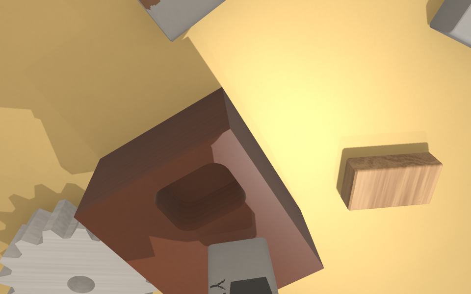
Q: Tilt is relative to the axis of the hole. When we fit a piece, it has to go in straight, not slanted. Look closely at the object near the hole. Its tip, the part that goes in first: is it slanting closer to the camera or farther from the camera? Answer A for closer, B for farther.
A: B

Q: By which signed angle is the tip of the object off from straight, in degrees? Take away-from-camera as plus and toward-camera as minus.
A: +2.6°

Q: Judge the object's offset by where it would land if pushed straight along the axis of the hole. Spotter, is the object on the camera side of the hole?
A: No

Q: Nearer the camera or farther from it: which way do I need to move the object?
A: Nearer the camera.

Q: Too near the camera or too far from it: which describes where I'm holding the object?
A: Too far from it.

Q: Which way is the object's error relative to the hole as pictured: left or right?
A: Right

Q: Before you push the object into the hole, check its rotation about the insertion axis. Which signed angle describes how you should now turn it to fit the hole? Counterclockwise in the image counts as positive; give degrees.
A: +23.6°

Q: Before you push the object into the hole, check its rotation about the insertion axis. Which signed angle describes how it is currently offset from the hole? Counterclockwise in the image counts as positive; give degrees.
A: -23.6°
